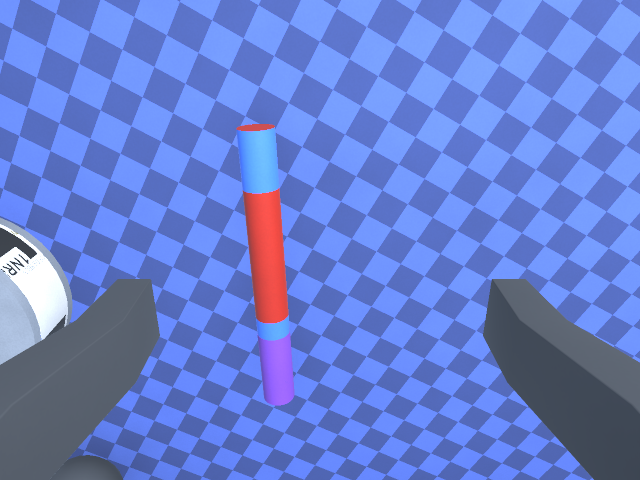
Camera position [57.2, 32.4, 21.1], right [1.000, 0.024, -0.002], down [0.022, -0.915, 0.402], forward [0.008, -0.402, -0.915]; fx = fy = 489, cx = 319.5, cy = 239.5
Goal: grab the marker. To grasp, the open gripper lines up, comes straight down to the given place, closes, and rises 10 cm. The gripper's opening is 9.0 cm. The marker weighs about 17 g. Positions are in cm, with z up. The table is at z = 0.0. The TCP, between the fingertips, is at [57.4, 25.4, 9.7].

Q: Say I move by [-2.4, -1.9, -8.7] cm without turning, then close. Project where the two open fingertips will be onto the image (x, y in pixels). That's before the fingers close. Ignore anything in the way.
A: [166, 241] and [366, 241]

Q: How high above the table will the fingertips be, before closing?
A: 1.0 cm

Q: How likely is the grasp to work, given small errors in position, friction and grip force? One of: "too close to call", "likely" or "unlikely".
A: too close to call

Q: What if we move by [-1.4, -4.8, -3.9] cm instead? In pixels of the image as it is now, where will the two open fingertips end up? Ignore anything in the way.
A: [164, 360] and [398, 360]

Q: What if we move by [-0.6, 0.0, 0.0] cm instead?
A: [133, 308] and [465, 307]

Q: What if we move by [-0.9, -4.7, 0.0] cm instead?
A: [144, 437] and [434, 437]

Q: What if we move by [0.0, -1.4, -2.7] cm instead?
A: [185, 302] and [454, 302]

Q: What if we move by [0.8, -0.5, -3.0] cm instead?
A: [210, 275] and [481, 275]

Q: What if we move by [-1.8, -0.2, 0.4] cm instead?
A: [83, 321] and [422, 321]

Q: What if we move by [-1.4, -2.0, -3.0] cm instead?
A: [149, 311] and [410, 311]
